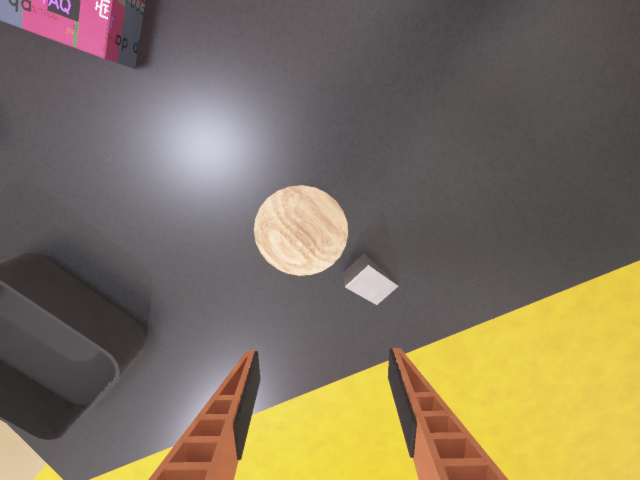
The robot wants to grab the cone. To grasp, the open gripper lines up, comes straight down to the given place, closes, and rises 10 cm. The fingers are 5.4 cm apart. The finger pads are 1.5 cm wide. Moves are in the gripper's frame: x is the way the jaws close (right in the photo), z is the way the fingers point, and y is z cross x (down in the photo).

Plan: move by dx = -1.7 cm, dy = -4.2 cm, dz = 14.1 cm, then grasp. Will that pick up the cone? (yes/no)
no
